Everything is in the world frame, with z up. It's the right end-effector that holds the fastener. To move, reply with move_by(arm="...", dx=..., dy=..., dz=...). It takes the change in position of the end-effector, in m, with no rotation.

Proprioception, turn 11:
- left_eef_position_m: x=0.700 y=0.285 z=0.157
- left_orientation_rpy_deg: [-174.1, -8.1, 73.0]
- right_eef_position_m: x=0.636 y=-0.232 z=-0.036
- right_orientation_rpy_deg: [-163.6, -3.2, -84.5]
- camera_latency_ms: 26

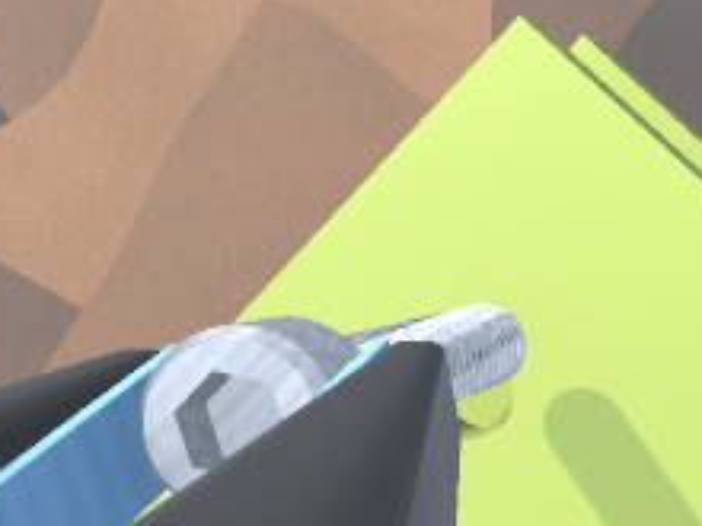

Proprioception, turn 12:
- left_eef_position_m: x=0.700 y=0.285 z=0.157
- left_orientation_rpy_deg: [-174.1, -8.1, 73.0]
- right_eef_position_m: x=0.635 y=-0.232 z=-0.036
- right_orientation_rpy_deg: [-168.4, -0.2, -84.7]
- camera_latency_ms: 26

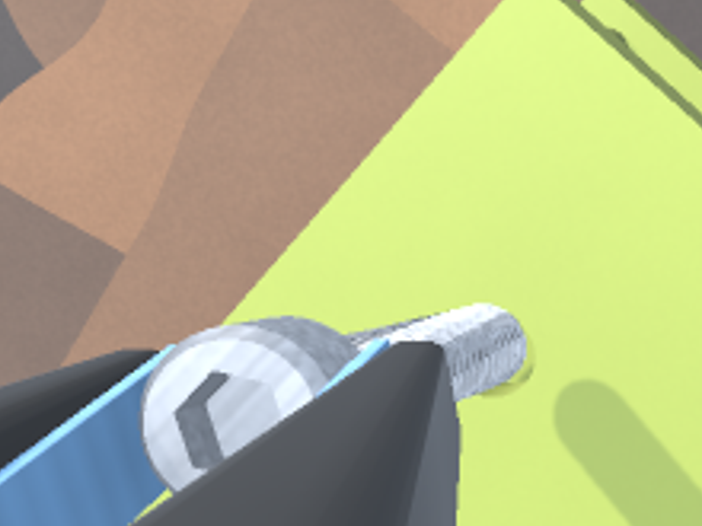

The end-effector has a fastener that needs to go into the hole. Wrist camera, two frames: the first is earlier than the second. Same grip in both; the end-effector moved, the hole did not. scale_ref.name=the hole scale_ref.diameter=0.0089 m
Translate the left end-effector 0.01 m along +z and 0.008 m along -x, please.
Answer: move_by(arm="left", dx=-0.008, dy=0.000, dz=0.010)
